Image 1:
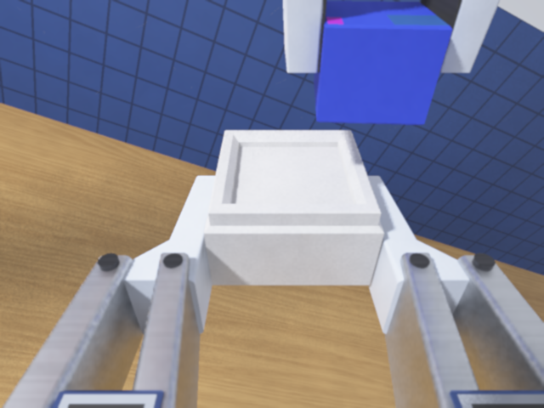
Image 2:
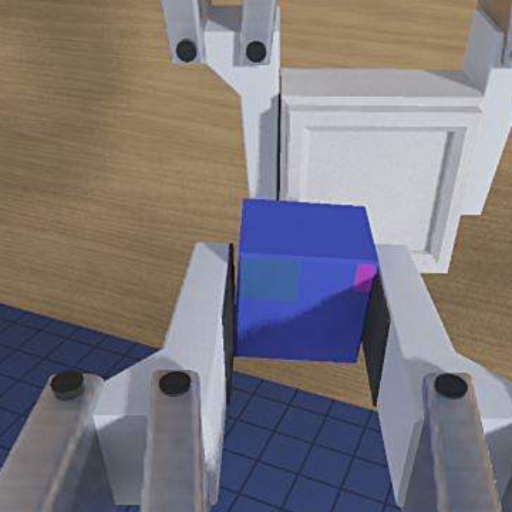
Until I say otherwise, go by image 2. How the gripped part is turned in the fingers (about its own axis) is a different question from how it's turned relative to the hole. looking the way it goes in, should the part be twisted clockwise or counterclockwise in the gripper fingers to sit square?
counterclockwise

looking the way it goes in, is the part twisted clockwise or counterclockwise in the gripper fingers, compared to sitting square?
clockwise

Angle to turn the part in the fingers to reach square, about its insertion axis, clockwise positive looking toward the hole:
-4°

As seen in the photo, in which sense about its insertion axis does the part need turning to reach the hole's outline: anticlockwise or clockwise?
anticlockwise

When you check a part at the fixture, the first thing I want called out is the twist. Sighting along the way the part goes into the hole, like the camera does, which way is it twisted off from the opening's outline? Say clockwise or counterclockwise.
clockwise

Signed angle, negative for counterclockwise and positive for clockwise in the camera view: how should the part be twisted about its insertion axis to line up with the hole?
-4°

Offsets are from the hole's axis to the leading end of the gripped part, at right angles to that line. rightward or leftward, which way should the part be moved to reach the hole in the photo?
rightward

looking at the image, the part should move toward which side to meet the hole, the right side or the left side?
the right side

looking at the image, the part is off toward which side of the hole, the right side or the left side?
the left side
